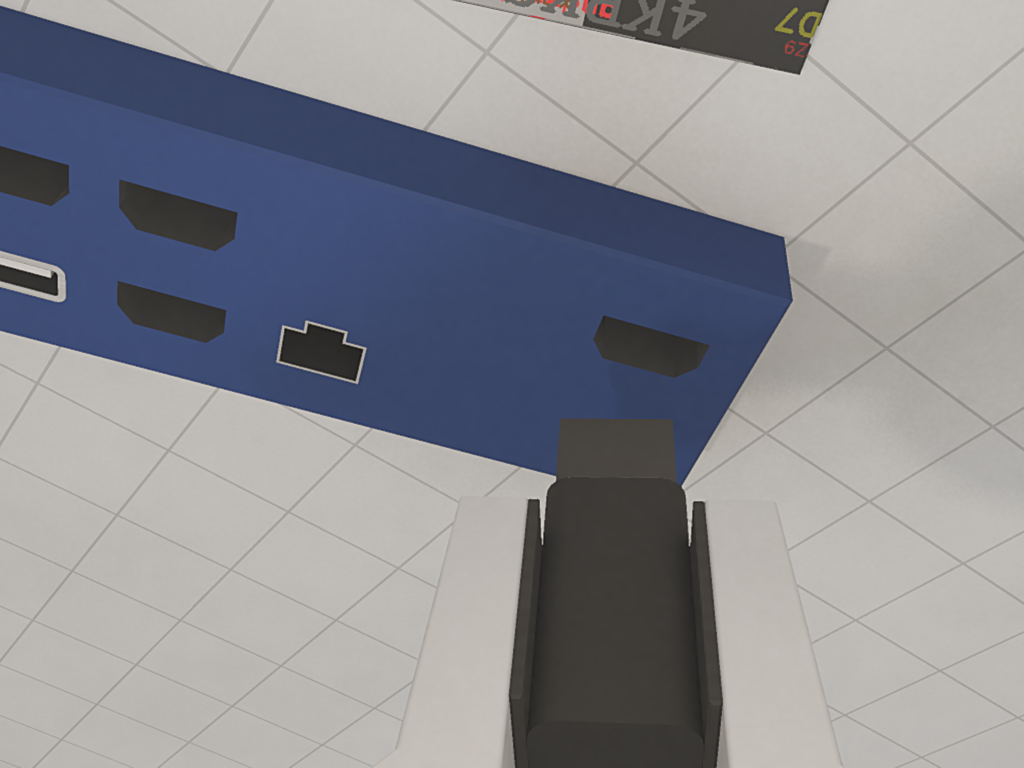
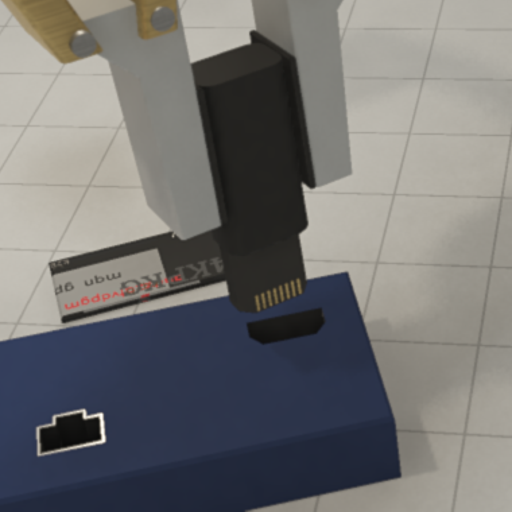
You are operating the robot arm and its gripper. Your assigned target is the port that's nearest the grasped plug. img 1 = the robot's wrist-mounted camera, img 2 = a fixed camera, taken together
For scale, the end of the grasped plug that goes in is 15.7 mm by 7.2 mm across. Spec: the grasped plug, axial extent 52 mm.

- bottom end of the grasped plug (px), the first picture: (616, 437)

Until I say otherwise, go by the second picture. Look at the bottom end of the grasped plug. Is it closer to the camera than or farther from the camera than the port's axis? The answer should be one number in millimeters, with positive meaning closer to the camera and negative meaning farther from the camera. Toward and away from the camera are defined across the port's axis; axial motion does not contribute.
+6.0

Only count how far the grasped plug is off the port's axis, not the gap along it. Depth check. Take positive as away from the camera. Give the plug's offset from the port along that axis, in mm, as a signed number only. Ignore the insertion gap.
-6.0

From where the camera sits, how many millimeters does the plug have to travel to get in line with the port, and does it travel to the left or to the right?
2.1 mm, to the right

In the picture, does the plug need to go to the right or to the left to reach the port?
It needs to go to the right.
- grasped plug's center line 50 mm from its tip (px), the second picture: (233, 75)
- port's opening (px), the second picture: (287, 327)

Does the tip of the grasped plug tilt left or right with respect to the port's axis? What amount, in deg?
right, 1°

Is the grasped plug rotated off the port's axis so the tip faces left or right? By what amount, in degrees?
right, 1°
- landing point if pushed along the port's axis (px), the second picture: (280, 347)
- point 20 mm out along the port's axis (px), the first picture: (646, 448)

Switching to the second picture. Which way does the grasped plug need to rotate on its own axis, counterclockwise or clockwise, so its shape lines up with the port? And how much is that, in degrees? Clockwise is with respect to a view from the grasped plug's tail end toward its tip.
clockwise, 19°

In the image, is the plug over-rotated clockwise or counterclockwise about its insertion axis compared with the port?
counterclockwise
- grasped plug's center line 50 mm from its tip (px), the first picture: (614, 740)
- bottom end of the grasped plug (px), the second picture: (272, 296)
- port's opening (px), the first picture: (647, 349)
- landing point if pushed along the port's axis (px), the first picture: (618, 372)

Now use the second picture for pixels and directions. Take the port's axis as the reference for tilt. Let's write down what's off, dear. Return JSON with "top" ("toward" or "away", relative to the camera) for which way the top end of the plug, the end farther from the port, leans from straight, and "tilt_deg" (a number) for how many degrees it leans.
{"top": "away", "tilt_deg": 7}

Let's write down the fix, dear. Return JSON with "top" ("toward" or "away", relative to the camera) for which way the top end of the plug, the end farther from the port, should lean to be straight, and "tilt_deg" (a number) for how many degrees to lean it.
{"top": "toward", "tilt_deg": 7}

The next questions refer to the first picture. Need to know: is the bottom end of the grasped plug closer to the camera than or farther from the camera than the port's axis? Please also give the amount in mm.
farther, 4.8 mm

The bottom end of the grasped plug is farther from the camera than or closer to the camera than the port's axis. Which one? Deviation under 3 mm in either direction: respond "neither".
farther
